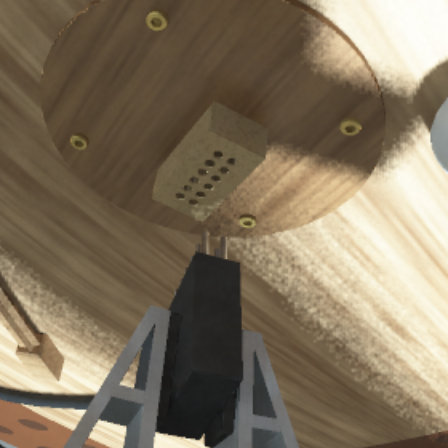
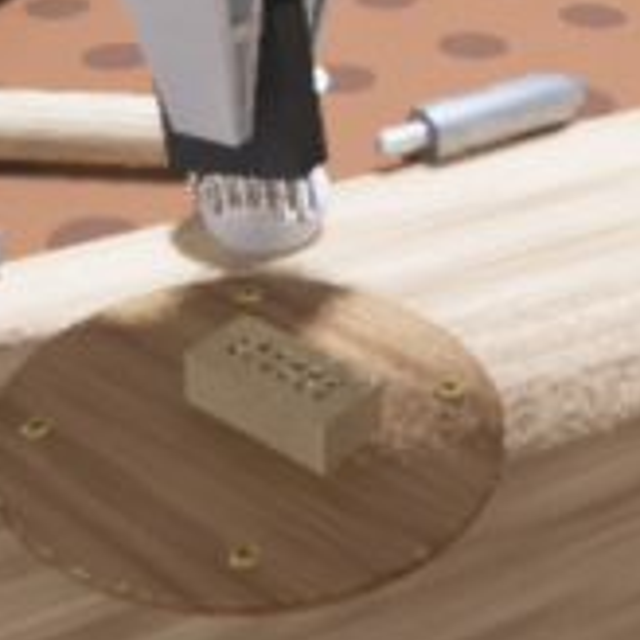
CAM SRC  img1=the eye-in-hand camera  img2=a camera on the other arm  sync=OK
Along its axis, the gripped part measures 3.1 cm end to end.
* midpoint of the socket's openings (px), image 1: (205, 179)
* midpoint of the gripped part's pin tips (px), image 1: (199, 266)
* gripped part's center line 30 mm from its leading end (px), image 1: (195, 403)
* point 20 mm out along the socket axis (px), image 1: (192, 254)
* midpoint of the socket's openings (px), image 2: (282, 366)
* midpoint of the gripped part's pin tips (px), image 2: (256, 211)
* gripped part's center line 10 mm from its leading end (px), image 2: (245, 146)
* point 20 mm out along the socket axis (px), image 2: (280, 251)
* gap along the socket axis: 25.0 mm
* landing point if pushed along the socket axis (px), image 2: (259, 355)
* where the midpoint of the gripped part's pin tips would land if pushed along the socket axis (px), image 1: (215, 168)

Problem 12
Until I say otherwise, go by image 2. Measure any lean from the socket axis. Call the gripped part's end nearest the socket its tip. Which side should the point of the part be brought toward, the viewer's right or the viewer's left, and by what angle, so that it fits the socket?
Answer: The viewer's left, 8°

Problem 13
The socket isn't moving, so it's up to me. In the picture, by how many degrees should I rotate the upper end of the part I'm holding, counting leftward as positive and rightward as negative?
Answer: -8°

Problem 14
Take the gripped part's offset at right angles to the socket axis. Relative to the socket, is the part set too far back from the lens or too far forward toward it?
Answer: Too far back from the lens, 3.0 mm.

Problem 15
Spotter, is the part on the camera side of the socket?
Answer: No

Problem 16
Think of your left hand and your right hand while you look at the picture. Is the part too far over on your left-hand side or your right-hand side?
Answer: It's too far over on the left-hand side.

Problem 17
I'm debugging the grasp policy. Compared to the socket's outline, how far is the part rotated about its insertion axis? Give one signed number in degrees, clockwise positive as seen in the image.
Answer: -11°

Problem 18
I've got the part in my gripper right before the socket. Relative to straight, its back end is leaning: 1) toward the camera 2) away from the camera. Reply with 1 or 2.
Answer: 2

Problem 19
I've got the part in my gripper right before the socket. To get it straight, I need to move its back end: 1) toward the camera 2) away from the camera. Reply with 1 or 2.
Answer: 1

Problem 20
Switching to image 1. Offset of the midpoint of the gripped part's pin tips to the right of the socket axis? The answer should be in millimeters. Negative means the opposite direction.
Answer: 1.7

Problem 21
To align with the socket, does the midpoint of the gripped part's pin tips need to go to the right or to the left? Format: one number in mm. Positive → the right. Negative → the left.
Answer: -1.7

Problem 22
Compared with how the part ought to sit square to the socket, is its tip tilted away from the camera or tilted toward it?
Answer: Away from the camera

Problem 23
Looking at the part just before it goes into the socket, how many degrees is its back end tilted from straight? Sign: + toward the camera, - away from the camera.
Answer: +10°
